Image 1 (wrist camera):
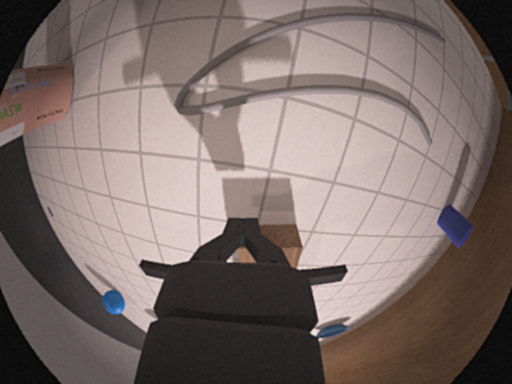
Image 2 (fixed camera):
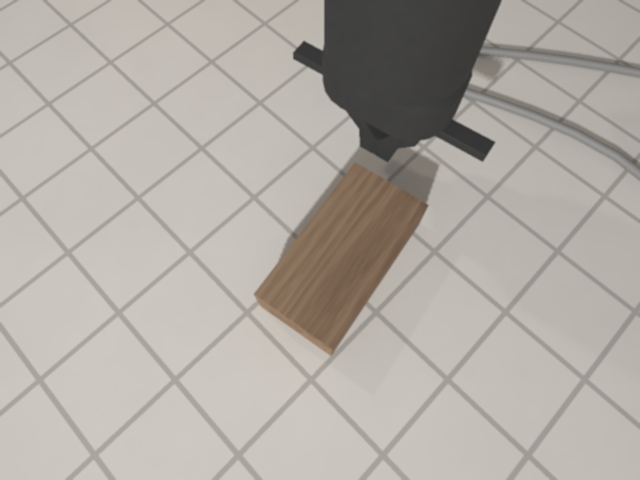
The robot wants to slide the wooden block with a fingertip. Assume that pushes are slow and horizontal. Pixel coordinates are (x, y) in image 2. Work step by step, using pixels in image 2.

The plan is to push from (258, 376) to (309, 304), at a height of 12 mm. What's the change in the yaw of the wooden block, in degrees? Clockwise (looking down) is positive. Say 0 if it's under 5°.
Center of mass: (343, 256)
The line of the push goes through the center of mass.
That leaves almost no lever to turn it.
Answer: 0
